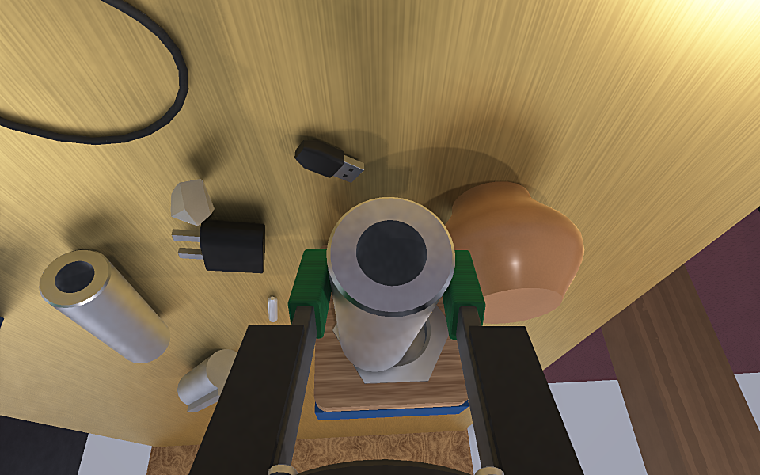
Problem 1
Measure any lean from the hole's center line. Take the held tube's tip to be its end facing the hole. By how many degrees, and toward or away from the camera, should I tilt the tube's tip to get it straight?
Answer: 6 degrees, toward the camera.
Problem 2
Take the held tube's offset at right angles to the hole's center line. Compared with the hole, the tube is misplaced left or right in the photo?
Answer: Left
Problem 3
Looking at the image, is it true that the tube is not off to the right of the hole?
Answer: Yes
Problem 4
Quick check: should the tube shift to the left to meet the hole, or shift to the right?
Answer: It should shift to the right.
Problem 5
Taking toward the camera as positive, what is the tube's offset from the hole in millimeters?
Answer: 8.3 mm
